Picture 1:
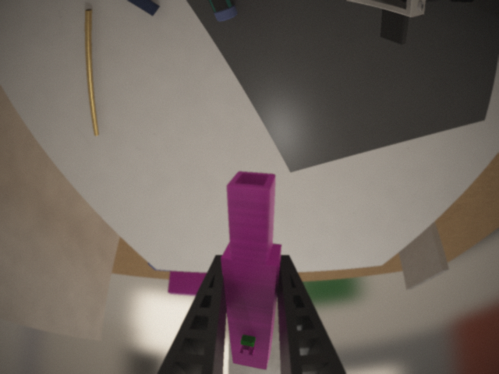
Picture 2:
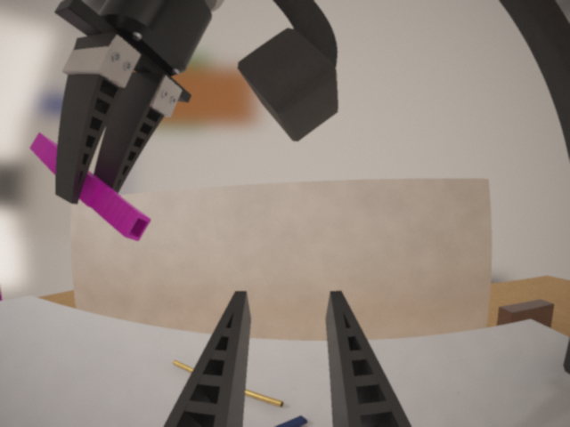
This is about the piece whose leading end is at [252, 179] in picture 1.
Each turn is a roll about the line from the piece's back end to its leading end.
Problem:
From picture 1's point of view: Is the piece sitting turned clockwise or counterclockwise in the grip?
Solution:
clockwise
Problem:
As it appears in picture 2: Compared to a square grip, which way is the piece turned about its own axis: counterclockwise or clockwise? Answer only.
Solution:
clockwise
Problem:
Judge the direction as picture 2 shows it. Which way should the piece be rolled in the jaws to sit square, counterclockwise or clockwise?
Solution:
counterclockwise
